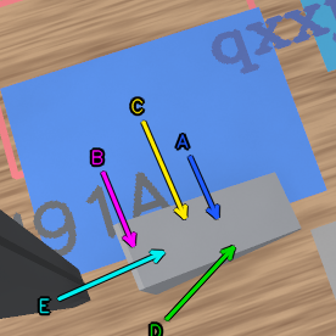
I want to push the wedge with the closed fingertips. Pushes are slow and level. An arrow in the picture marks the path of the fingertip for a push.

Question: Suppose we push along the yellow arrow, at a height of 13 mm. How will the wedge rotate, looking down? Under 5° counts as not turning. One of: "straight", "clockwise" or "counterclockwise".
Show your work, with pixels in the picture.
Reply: The push goes from [143, 122] to [184, 217].
In the picture, it goes mostly down.
The center of mass is at [194, 238].
The push's line passes through the center of mass.
Pushing down, through the center of mass, slides it with almost no turn.
Answer: straight
